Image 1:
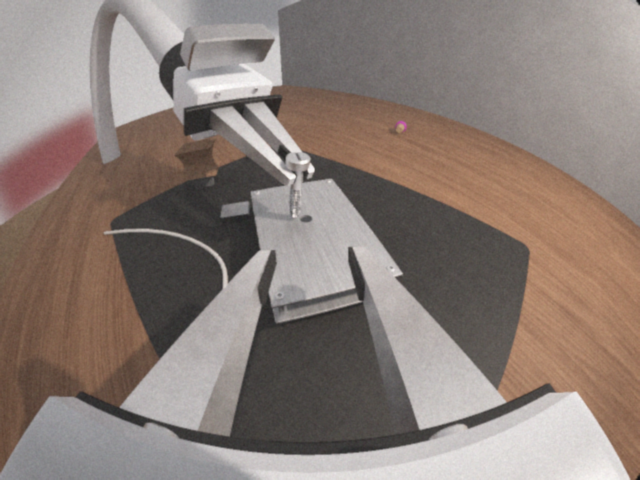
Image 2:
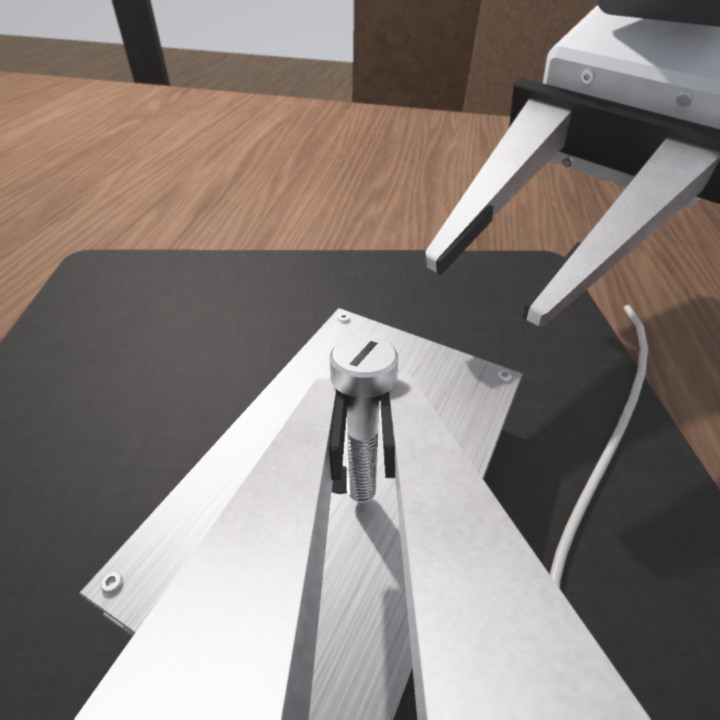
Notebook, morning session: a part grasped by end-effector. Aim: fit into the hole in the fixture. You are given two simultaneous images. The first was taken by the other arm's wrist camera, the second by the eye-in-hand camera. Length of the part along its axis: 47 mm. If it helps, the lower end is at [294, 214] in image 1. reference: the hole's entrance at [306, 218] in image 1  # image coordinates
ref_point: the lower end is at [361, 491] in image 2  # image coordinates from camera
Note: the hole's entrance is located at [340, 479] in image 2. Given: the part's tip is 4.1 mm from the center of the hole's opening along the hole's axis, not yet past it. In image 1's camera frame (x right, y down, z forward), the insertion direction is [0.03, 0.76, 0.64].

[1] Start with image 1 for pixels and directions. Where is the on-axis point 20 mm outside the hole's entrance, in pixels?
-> [305, 195]
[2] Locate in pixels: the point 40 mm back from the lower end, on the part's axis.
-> [297, 166]
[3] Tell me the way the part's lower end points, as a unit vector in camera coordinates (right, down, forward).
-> [-0.09, 0.69, 0.71]
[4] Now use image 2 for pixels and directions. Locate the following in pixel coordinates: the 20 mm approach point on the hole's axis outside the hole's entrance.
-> [340, 439]
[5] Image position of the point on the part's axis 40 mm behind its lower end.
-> [363, 377]
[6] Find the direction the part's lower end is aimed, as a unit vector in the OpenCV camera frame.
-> [-0.01, 0.81, 0.58]
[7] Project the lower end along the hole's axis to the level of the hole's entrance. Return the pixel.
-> [361, 499]
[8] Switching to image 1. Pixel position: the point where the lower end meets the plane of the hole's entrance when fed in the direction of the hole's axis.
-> [294, 218]
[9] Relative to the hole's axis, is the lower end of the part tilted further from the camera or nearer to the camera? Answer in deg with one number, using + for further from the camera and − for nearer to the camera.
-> 6.1
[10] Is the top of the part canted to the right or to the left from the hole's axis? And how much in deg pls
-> Right, 6.5 degrees
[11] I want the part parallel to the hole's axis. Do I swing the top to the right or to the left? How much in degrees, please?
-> Left, 6.5 degrees
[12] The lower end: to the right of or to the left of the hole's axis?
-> Left
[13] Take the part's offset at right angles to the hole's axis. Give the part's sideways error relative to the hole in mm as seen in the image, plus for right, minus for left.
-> -8.6 mm
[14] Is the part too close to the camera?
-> No.
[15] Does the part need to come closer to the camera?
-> Yes.
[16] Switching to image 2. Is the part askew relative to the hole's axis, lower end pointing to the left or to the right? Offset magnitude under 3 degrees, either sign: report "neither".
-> neither
